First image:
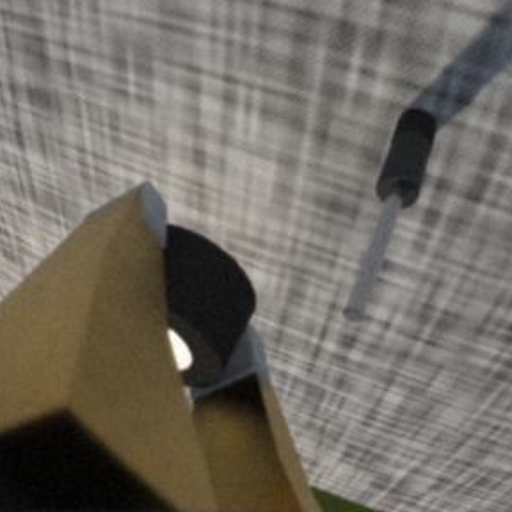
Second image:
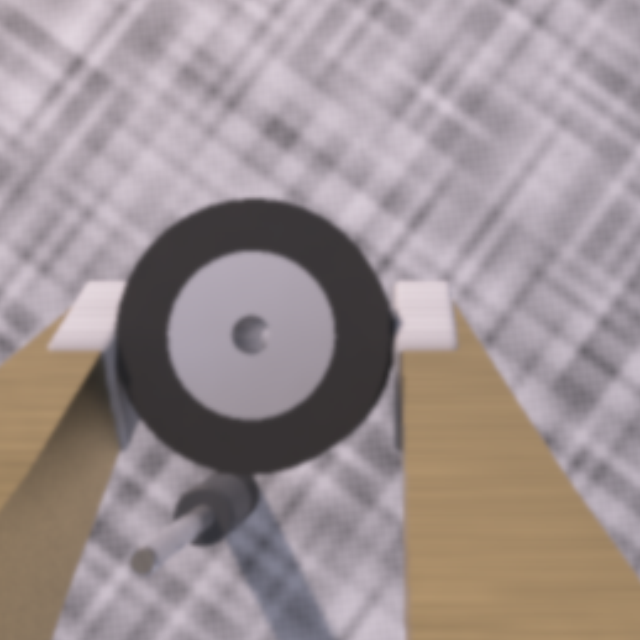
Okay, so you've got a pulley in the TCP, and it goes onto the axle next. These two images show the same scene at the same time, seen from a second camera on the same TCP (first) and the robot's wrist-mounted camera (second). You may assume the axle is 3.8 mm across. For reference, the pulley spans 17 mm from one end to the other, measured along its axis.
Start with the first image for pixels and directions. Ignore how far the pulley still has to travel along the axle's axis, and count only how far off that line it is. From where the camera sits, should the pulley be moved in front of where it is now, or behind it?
in front
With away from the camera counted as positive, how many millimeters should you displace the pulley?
-8.8 mm
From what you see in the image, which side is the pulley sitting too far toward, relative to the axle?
The left
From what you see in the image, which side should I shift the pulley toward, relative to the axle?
The right
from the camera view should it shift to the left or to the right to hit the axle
to the right
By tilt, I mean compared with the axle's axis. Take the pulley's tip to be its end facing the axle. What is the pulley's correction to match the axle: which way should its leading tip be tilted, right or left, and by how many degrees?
Right, 2 degrees
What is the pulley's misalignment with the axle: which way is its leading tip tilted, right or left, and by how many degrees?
Left, 2 degrees
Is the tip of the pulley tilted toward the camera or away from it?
toward
